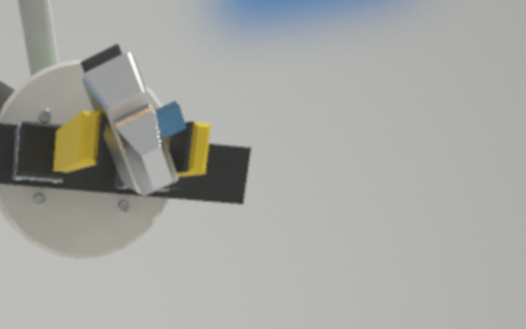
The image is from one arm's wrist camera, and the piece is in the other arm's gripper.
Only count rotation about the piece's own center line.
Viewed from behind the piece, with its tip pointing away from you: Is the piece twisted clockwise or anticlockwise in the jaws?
Clockwise
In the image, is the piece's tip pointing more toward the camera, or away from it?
Toward
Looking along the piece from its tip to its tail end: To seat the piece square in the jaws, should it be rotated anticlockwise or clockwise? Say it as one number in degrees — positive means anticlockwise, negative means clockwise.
-31
